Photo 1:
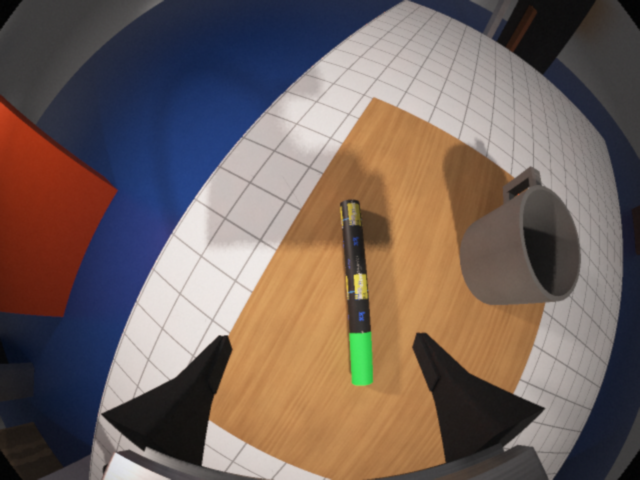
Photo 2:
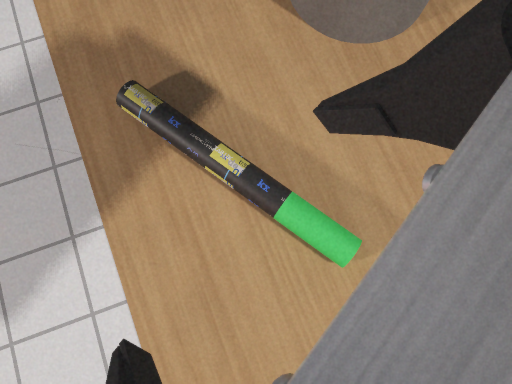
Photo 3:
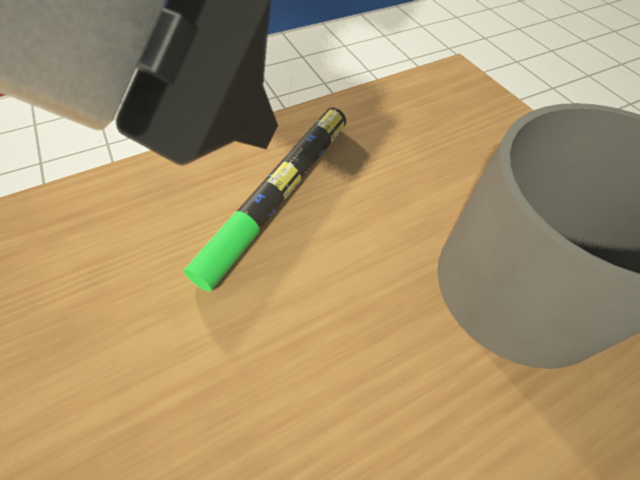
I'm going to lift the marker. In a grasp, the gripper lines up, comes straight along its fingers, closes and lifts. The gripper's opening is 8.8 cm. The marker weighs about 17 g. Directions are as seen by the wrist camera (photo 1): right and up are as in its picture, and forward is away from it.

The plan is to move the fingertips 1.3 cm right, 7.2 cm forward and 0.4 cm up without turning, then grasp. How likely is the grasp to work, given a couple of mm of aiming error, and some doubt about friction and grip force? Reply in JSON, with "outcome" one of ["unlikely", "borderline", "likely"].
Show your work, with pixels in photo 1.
Open fingertips: [280, 300] and [395, 297]
Their height above the table: 0.5 cm
Way in: clear.
The fingers overlap it by 1.7 cm from their tips.
Width at the pads: 1.6 cm
Once gripped, the pads press on it head-on.
Weight: about 17 g
Center of mass: [357, 292]
The pads can hold that.
Answer: {"outcome": "likely"}

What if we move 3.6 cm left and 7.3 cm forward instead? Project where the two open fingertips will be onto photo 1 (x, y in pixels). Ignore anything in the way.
[221, 301] and [332, 303]

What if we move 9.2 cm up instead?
[229, 150] and [414, 148]

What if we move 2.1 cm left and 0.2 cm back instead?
[190, 338] and [372, 345]

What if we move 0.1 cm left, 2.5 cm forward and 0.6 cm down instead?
[245, 334] and [396, 332]

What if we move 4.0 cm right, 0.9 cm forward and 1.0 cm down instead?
[313, 356] and [466, 340]

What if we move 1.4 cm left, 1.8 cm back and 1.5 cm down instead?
[194, 381] and [393, 389]
